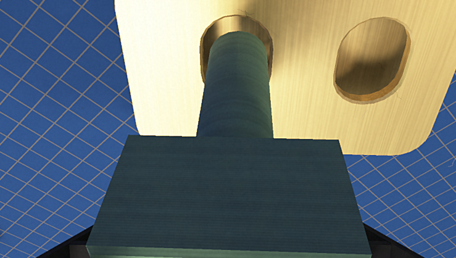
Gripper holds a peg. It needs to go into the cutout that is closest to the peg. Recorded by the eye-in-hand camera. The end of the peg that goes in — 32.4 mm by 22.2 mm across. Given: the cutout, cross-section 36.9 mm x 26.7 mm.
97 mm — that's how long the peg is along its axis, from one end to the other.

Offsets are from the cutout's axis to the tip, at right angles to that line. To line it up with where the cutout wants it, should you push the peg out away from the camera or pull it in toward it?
Pull in
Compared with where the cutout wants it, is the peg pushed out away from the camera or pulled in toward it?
Pushed out
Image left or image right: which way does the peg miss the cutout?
Image right
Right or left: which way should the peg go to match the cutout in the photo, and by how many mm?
Left, 1 mm
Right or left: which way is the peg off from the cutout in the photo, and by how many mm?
Right, 1 mm
